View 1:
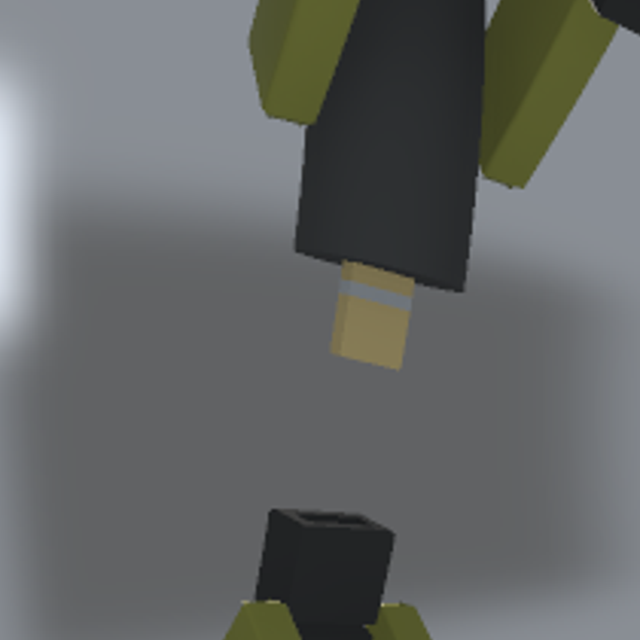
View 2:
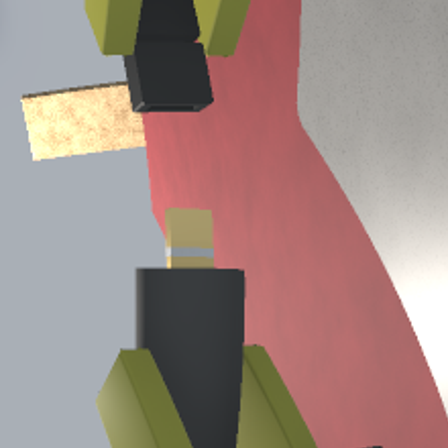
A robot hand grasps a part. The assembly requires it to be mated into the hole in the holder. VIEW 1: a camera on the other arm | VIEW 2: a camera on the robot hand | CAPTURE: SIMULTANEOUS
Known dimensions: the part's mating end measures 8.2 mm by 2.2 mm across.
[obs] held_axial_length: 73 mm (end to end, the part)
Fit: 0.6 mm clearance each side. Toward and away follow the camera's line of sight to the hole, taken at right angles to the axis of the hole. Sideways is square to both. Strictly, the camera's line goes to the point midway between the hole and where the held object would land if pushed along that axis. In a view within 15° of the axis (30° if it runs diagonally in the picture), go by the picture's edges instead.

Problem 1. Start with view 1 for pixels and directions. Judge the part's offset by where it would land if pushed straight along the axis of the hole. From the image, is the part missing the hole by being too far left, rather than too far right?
No

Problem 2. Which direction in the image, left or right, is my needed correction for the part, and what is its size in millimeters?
Left, 1.0 mm

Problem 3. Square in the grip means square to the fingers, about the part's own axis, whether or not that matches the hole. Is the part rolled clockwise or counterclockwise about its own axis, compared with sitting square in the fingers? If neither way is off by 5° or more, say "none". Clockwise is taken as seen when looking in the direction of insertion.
Counterclockwise

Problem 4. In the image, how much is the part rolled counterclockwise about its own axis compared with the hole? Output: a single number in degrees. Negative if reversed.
-4

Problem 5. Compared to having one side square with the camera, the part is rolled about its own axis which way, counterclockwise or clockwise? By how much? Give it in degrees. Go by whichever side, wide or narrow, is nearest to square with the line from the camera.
Counterclockwise, 33°

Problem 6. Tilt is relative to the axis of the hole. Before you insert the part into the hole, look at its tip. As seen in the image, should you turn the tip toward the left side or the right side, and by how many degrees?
The right side, 4 degrees

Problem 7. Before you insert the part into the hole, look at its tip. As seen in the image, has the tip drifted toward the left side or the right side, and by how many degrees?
The left side, 4 degrees
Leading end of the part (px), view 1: x=365, y=361
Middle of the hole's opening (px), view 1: x=333, y=519
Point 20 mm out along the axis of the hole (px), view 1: x=358, y=341
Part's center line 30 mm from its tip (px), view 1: x=396, y=90
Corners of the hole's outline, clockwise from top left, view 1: x=292, y=512, x=357, y=517, x=373, y=525, x=308, y=521
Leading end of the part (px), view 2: x=188, y=209
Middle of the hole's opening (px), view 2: x=172, y=108
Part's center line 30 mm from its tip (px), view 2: x=188, y=386
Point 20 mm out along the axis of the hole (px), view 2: x=186, y=221
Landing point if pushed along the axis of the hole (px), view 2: x=175, y=105
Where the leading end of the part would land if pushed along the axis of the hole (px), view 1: x=341, y=523

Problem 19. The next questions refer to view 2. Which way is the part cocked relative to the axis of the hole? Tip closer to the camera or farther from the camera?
Farther
